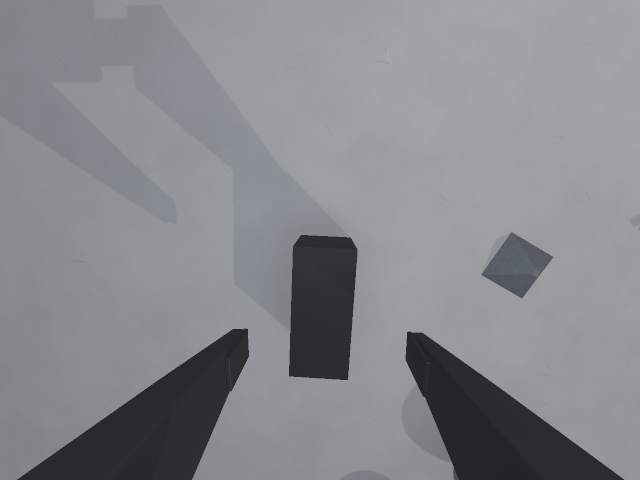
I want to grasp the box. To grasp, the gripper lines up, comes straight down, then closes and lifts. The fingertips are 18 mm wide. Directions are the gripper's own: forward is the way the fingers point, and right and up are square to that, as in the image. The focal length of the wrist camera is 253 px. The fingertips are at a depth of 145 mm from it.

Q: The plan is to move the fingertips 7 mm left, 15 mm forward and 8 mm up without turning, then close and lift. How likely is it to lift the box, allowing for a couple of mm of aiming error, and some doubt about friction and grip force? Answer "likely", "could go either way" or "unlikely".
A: unlikely

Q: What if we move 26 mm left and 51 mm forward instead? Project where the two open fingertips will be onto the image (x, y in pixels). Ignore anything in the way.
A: [236, 304] and [352, 306]

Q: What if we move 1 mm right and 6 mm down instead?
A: [250, 351] and [407, 354]

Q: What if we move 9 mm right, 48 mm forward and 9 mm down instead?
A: [279, 317] and [398, 319]

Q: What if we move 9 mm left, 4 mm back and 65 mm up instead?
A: [224, 231] and [398, 232]

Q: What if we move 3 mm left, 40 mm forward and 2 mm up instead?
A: [261, 308] and [385, 311]

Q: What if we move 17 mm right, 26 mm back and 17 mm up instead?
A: [267, 341] and [463, 345]

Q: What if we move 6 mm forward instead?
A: [251, 337] and [403, 340]

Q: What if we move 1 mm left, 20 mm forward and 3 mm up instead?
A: [255, 320] and [395, 323]
